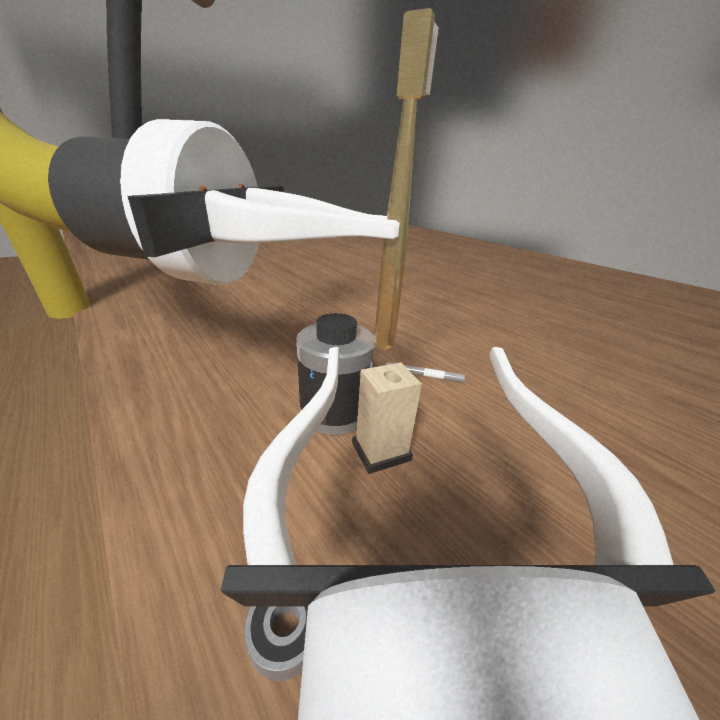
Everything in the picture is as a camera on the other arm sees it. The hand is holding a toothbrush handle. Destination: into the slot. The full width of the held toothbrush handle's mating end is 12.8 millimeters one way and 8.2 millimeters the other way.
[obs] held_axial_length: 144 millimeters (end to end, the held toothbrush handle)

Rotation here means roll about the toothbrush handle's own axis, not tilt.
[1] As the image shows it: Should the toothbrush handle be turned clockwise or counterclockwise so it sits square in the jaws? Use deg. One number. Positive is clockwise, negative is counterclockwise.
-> -13.4

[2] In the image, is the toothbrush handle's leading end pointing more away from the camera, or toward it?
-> Away

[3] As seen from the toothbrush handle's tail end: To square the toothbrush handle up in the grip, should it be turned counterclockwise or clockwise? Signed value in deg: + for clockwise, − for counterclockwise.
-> -13.4

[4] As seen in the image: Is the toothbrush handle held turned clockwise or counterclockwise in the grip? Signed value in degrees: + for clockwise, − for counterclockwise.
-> 13.4

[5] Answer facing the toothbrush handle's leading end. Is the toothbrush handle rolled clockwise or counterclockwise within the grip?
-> Counterclockwise
